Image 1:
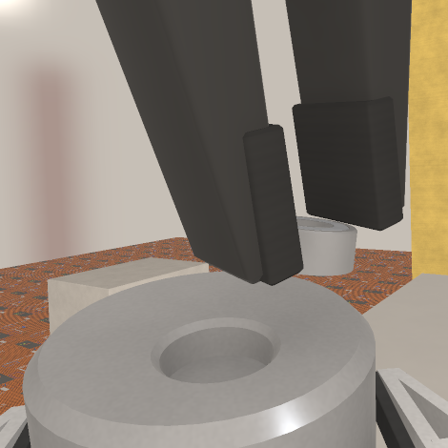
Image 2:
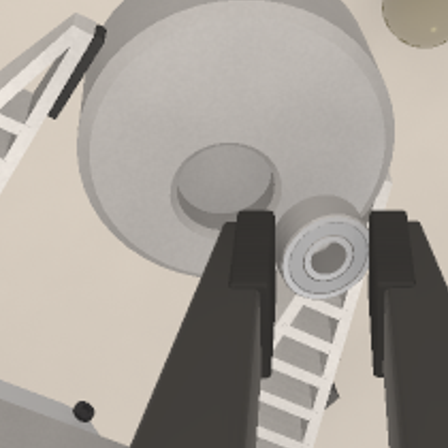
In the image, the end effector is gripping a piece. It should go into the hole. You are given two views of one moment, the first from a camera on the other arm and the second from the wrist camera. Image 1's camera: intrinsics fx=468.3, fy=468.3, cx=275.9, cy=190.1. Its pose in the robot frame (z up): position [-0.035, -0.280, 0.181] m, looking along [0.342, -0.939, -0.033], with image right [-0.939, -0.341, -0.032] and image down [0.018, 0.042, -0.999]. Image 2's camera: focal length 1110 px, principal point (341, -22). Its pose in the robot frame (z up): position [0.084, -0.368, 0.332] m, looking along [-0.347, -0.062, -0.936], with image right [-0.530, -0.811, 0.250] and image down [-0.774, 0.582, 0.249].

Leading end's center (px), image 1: (302, 262)
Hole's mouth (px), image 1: (216, 346)
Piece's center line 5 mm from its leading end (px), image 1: (305, 231)
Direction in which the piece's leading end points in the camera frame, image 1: [-0.10, 0.99, 0.07]
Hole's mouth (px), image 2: (226, 191)
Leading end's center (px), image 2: (316, 237)
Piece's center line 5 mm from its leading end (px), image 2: (326, 253)
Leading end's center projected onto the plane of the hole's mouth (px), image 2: (308, 202)
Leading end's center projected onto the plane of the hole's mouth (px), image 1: (304, 324)

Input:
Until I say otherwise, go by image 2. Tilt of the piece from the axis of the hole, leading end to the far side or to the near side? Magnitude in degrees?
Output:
1° to the near side

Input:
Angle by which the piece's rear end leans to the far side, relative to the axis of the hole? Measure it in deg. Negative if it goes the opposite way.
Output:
+1

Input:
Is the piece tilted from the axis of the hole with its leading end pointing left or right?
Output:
Left

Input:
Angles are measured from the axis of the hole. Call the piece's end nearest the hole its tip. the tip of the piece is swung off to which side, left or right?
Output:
left

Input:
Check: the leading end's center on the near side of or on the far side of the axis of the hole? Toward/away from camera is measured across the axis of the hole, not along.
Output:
Far side

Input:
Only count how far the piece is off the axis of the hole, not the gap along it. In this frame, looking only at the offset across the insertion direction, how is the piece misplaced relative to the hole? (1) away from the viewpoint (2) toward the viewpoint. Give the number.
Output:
1

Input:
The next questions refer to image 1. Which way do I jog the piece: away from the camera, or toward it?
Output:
toward

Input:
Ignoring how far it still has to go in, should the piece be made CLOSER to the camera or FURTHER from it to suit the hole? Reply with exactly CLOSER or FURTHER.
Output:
CLOSER
